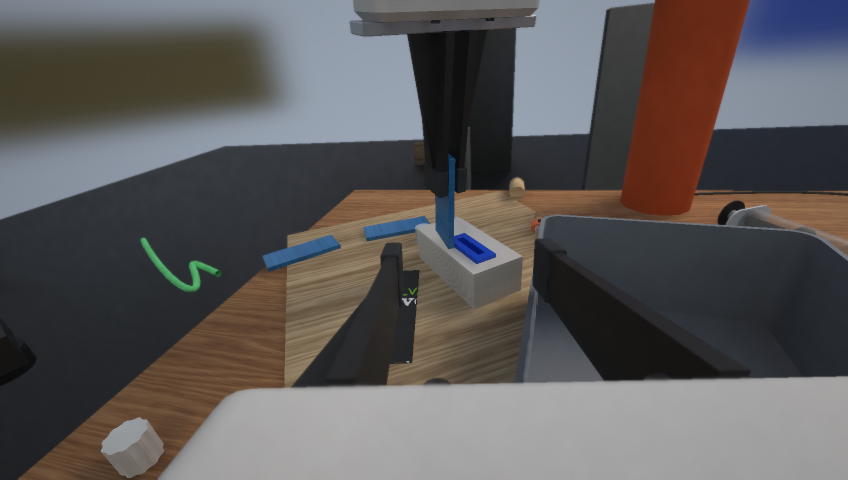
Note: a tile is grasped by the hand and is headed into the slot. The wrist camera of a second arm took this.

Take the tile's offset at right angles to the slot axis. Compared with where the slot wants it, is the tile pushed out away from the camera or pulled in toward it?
Pushed out
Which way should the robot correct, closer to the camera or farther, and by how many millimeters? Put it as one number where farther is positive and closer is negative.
-9 mm
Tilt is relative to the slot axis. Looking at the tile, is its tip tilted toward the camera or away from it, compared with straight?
away
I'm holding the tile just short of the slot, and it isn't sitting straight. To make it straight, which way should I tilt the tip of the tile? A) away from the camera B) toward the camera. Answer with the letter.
B
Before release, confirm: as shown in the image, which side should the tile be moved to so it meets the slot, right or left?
Right
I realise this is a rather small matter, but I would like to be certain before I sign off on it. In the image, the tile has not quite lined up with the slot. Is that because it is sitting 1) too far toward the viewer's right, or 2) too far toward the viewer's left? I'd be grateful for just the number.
2
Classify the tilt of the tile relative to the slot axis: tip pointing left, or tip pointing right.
left
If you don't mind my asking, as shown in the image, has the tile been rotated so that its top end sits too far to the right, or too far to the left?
Its top end sits 3° too far to the right.
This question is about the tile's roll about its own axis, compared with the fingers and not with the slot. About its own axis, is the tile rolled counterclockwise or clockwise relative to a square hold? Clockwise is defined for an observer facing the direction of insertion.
clockwise
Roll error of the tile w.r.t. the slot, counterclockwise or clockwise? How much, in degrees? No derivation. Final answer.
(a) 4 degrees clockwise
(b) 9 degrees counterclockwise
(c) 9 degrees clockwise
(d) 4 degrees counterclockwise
c
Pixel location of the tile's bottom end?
(444, 239)
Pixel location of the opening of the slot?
(470, 245)
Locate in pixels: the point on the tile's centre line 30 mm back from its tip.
(444, 206)
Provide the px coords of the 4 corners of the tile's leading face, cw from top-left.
(435, 230), (440, 229), (453, 248), (448, 249)
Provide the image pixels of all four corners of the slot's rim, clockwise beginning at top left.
(456, 238), (462, 236), (485, 252), (478, 254)
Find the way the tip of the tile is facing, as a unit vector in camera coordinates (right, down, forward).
[0.03, 0.83, 0.55]
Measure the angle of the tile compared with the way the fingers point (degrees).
2 degrees
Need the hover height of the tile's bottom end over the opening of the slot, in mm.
2 mm
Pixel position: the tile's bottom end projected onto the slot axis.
(470, 243)
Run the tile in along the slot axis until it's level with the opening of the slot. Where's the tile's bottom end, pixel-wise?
(444, 241)
